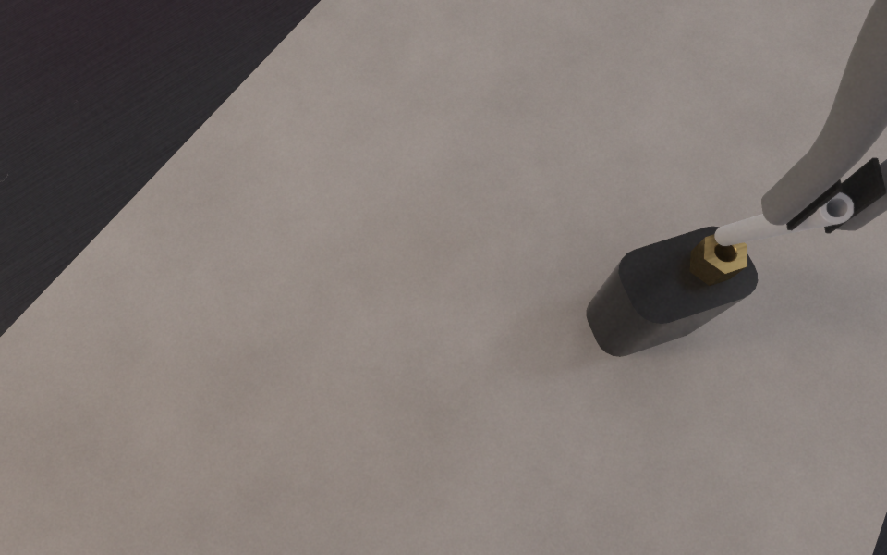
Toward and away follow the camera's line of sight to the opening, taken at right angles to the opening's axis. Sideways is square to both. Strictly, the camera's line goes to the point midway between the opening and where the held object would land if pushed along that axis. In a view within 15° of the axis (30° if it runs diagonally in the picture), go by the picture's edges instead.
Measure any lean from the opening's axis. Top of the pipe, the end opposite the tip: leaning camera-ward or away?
Camera-ward

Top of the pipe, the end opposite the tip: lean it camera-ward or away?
Away

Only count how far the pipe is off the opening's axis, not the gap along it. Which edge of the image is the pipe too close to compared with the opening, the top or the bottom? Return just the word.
top

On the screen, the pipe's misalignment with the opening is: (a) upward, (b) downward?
(a) upward

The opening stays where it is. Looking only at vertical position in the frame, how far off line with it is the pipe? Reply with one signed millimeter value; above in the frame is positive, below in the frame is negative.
+3 mm

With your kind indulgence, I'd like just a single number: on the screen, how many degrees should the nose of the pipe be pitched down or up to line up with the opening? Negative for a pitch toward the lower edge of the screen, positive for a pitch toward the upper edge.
-9.9°

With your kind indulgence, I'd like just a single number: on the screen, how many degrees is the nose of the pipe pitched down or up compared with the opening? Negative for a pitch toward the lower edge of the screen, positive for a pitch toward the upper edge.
+9.9°

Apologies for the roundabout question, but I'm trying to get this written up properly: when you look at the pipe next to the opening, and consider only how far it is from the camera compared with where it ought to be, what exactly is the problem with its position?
It's too far from the camera

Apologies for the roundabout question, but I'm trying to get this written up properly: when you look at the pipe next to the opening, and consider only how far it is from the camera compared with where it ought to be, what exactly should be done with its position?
Move it closer to the camera
